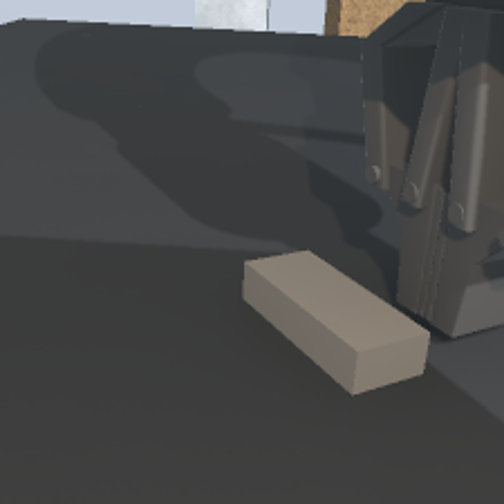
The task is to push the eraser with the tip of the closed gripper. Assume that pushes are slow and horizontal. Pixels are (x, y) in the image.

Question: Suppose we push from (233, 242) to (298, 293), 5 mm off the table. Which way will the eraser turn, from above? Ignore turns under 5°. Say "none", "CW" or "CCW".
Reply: none
